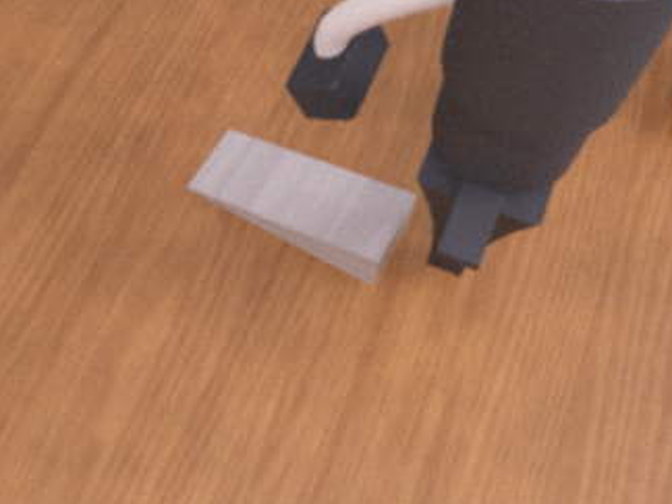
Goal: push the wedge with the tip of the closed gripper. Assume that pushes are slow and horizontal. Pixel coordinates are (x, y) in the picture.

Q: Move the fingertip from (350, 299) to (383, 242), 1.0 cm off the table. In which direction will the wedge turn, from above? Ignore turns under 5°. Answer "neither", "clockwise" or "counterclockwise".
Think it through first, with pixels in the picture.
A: In the picture, it goes mostly up.
The center of mass is at (322, 209).
The push's line passes right of the center of mass.
Pushing up, right of the center of mass, turns it counterclockwise.
Answer: counterclockwise
